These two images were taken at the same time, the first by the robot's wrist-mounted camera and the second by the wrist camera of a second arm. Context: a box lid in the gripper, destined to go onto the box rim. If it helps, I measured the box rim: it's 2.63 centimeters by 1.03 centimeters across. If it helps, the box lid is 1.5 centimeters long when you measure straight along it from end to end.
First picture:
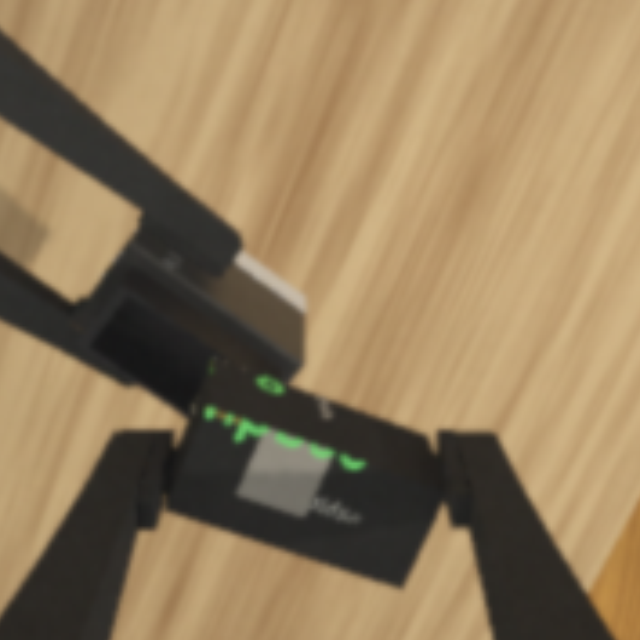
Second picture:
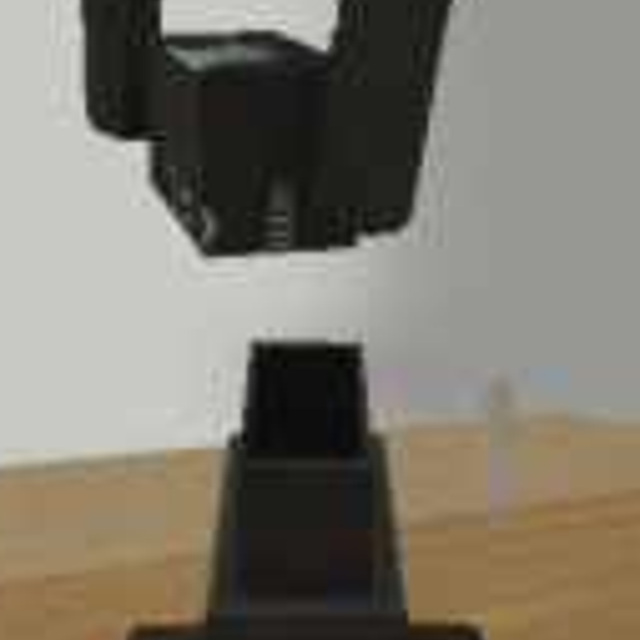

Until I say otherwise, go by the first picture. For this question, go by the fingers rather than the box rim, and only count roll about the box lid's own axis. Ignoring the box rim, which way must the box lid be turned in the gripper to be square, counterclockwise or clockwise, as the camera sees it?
It must be turned counterclockwise in the gripper.

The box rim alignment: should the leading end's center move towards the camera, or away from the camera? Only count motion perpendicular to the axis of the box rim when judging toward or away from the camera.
towards

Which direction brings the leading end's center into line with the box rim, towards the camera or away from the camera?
towards

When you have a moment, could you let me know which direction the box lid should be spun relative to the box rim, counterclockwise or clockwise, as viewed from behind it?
Clockwise

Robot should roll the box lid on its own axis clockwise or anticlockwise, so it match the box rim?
clockwise

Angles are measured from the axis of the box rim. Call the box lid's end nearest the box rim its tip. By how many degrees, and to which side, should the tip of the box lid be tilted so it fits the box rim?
2° to the right

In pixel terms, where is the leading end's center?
(302, 441)

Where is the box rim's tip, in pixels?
(179, 370)

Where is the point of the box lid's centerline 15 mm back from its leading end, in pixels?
(308, 501)

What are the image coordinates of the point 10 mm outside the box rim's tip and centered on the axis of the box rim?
(170, 398)

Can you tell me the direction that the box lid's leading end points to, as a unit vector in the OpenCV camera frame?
[-0.10, -0.22, 0.97]

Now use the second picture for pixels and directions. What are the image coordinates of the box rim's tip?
(306, 398)

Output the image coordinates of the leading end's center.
(244, 215)

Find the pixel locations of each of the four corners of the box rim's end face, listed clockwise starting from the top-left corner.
(250, 341), (362, 341), (375, 468), (236, 468)

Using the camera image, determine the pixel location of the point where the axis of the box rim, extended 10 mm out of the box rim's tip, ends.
(306, 283)

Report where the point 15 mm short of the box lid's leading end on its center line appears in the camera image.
(242, 49)

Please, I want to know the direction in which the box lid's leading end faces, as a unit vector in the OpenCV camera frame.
[-0.01, 0.96, 0.29]

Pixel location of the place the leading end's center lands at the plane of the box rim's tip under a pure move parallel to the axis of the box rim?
(245, 328)

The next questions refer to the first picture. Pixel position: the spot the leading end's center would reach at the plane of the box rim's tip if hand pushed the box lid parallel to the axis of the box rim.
(302, 406)

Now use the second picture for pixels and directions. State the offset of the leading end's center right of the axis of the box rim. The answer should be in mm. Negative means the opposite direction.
-5.3

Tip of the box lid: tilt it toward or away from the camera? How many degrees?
Away, 2°

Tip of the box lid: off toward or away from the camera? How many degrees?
Toward, 2°
